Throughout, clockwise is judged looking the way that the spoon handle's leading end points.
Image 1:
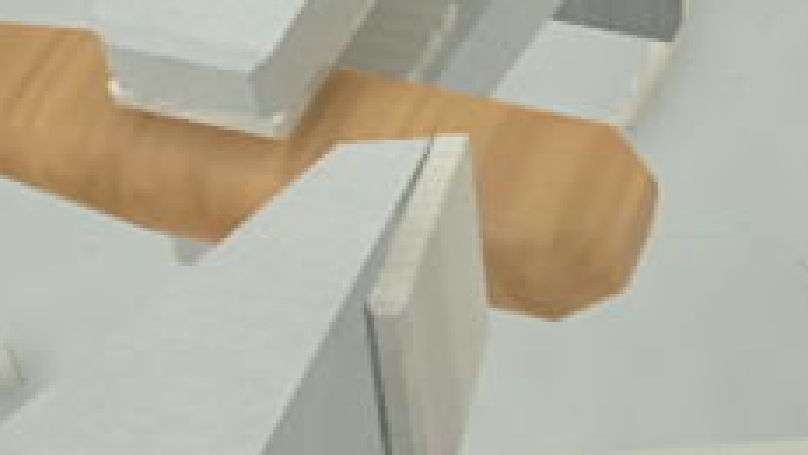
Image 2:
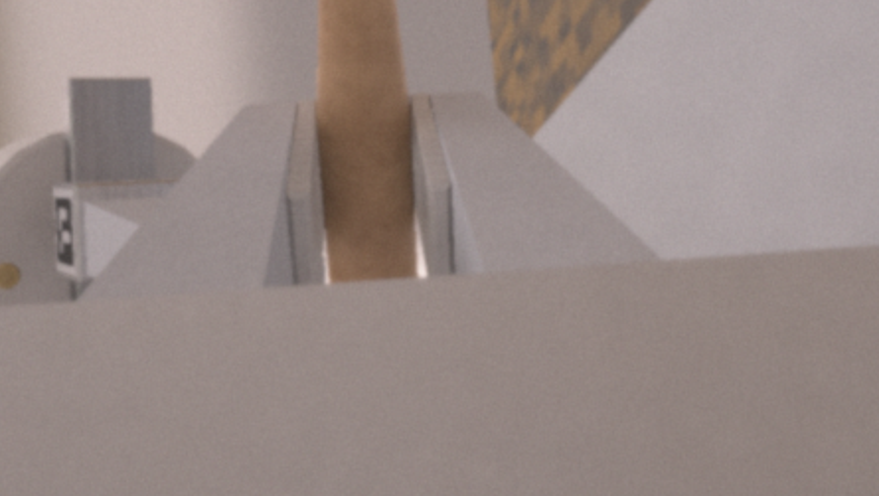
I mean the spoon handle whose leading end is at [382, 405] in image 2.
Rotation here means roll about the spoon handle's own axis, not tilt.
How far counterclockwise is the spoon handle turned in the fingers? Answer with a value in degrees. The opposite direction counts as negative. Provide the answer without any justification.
-4
